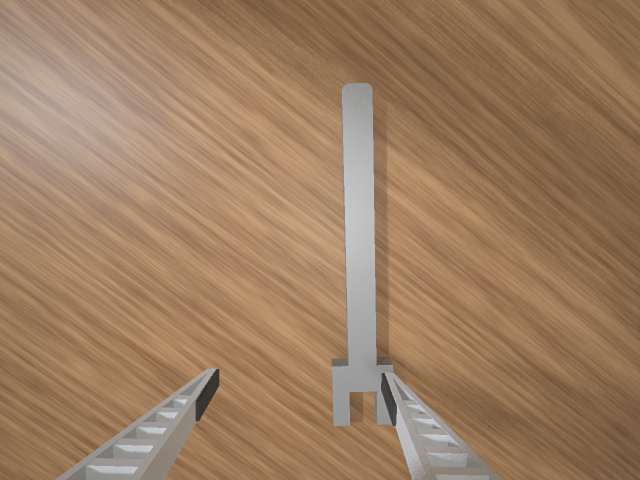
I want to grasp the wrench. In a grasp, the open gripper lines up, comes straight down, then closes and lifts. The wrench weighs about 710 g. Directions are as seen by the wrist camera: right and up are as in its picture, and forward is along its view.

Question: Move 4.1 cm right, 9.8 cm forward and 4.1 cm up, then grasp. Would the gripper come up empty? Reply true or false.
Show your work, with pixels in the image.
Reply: Open fingertips: (309, 272) and (408, 275)
Their height above the table: 0.6 cm
Way in: clear.
The fingers overlap it by 0.7 cm from their tips.
Width at the pads: 2.2 cm
Once gripped, the pads press on it head-on.
Weight: about 710 g
Center of mass: (359, 278), 0.3 cm horizontally from the middle of where it's gripped
The pads can hold that.
Answer: false
